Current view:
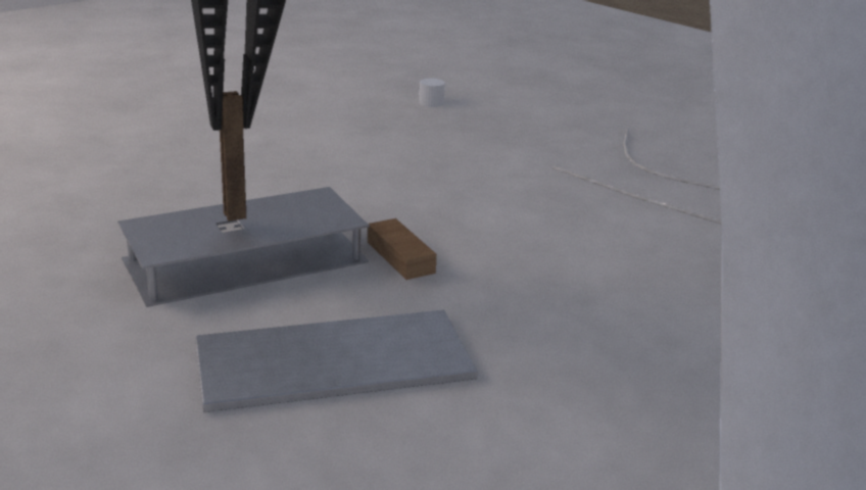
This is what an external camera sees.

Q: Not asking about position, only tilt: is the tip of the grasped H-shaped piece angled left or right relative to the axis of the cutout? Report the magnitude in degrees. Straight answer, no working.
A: 0°

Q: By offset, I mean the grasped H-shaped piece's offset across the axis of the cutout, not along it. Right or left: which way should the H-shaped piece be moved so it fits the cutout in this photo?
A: left

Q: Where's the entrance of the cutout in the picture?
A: [229, 225]

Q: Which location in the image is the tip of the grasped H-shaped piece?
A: [235, 216]

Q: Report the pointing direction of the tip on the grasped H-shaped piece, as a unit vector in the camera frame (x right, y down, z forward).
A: [-0.05, 0.89, 0.45]

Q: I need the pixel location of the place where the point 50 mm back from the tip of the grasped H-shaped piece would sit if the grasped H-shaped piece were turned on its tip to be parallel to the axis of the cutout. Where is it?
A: [230, 135]

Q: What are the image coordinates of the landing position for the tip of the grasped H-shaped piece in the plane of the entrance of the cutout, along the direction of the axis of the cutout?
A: [235, 226]
